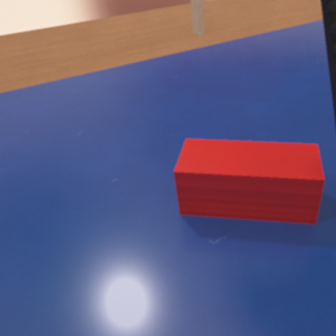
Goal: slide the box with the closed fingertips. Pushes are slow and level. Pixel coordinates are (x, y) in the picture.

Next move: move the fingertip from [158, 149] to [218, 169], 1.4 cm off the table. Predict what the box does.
It slides along with almost no turn.
